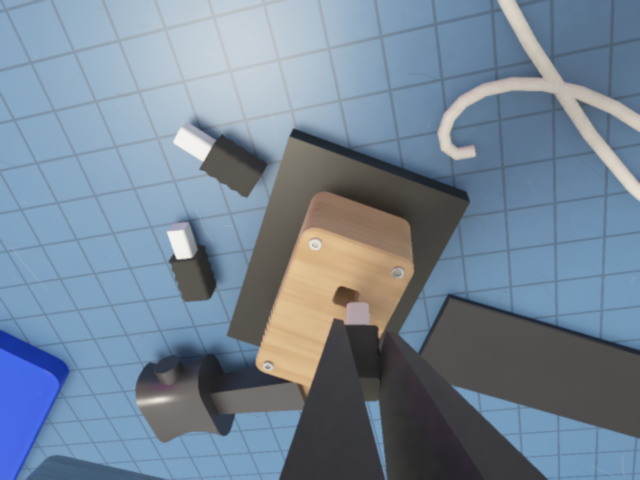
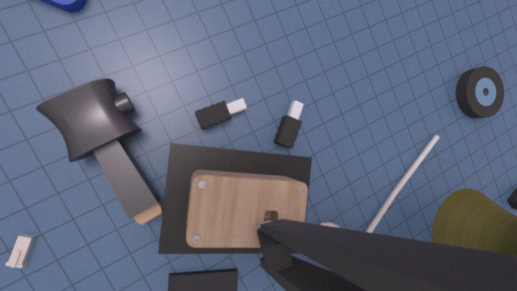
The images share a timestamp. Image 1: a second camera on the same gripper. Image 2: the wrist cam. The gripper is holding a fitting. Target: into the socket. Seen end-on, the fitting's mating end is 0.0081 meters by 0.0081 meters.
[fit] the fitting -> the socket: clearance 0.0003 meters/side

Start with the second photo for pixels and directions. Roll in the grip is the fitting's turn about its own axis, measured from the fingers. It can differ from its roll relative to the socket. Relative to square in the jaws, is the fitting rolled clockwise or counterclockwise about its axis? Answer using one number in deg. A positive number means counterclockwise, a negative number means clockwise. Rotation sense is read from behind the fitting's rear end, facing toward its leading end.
12.9
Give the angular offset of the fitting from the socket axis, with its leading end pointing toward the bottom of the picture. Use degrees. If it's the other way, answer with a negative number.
-5.3
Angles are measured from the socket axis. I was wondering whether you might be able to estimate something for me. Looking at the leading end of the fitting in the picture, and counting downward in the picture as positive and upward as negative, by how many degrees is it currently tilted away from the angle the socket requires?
-5.3°
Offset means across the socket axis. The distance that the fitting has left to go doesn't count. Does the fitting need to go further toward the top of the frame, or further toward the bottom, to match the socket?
Further toward the top
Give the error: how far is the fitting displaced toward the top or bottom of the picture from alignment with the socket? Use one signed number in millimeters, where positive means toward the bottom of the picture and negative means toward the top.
+5.3 mm
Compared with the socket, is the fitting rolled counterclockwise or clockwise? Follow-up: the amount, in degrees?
19.7° counterclockwise
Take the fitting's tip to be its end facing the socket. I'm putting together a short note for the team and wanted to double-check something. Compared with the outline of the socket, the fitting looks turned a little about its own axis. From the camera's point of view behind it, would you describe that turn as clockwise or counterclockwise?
Counterclockwise
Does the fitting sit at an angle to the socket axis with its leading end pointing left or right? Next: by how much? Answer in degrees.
7.3° right
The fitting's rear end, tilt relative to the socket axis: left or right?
Left
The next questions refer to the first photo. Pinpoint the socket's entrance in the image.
(346, 297)
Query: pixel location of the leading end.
(357, 310)
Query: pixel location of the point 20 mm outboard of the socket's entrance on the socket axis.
(342, 333)
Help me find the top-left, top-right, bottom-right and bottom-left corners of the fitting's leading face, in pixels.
(347, 302), (368, 302), (367, 317), (347, 317)
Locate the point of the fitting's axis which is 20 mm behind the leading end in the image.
(358, 352)
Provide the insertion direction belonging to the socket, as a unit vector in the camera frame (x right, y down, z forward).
[0.10, -0.50, 0.86]
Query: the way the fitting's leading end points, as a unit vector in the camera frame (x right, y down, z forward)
[0.03, -0.62, 0.79]
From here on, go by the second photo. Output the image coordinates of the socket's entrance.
(271, 217)
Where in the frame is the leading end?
(266, 227)
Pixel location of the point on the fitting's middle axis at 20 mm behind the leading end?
(272, 243)
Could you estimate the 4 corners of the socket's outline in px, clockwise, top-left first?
(265, 210), (278, 211), (277, 225), (263, 224)
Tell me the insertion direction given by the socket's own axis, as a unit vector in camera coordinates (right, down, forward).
[-0.26, -0.01, 0.97]
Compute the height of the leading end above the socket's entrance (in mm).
0.9
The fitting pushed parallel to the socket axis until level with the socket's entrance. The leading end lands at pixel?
(265, 227)
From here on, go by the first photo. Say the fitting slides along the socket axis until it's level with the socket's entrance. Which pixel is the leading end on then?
(357, 308)
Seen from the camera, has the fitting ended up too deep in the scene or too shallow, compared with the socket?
Too deep
